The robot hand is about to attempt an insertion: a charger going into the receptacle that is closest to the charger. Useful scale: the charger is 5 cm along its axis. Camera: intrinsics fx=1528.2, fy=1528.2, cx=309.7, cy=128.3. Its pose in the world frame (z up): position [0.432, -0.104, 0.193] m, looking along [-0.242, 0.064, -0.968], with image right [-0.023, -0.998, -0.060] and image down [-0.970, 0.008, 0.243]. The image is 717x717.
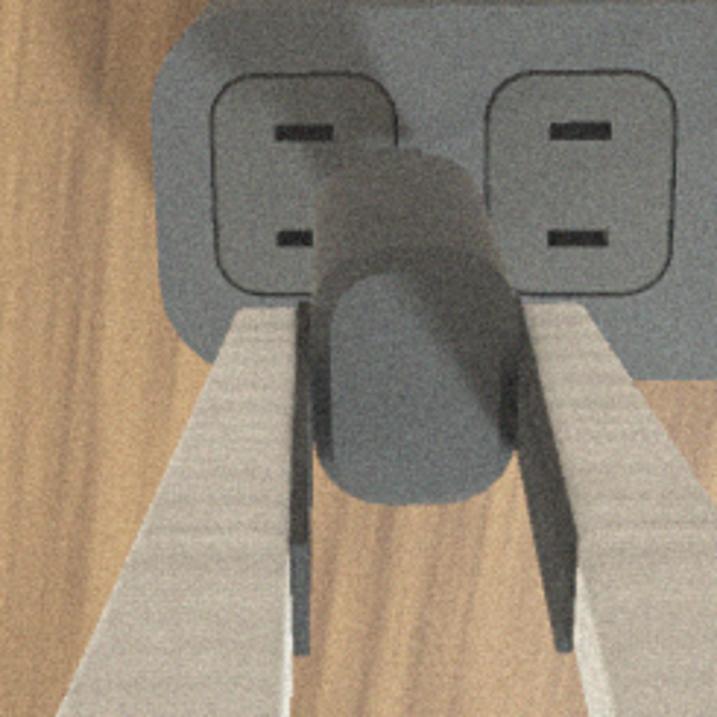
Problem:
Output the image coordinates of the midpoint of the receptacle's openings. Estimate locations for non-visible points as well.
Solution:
(304, 186)

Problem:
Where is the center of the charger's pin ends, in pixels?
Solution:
(392, 207)

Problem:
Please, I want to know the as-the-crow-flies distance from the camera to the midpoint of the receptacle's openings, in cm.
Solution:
17.6 cm

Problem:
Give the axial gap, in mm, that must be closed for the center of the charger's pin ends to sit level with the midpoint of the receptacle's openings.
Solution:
1.4 mm

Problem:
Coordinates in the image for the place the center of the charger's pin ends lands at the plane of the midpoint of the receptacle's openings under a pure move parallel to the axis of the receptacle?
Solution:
(392, 203)

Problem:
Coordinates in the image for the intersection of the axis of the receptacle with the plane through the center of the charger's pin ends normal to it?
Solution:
(303, 190)

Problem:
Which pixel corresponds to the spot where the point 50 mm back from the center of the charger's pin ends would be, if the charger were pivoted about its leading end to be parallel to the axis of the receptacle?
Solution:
(387, 384)

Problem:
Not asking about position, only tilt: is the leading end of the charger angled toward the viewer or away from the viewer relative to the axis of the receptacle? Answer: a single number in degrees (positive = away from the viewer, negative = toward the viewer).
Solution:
0

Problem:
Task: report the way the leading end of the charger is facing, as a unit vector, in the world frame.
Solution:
[0.00, 0.05, -1.00]

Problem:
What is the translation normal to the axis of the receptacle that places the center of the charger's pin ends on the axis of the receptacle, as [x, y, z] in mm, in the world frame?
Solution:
[2.1, 10.1, 0.0]

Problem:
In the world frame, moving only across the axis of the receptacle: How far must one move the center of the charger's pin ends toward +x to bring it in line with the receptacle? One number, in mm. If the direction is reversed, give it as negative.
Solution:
+2.1

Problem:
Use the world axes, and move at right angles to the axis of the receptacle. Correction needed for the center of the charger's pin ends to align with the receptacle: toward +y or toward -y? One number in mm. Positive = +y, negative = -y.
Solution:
+10.1

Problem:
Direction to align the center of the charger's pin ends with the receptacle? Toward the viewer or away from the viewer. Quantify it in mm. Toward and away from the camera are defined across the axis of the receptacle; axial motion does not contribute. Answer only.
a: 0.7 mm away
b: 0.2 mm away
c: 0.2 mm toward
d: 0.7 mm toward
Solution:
d

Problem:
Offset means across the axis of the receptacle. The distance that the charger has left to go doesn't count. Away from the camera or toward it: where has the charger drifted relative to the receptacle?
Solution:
Away from it

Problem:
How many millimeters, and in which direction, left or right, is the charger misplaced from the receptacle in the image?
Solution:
10.3 mm, right

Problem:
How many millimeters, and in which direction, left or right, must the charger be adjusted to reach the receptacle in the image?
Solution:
10.3 mm, left

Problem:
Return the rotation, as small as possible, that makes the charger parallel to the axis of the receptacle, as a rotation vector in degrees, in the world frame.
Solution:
[-3, 0, 0]

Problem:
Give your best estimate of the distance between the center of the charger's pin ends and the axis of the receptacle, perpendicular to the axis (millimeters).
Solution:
10.3 mm
